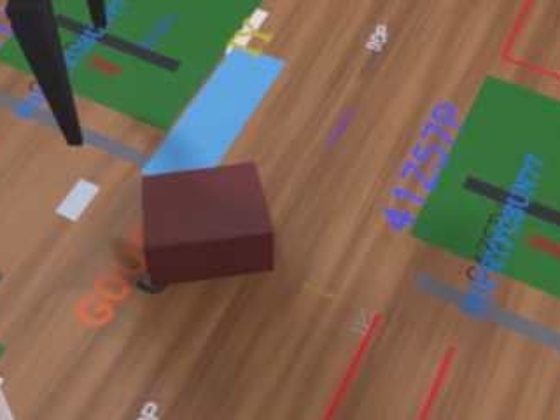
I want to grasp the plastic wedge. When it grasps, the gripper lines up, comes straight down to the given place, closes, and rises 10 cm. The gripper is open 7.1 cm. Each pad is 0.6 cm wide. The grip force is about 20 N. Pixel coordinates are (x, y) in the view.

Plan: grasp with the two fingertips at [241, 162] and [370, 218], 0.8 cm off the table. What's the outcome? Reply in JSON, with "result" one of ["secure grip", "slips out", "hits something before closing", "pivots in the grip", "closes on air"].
{"result": "slips out"}
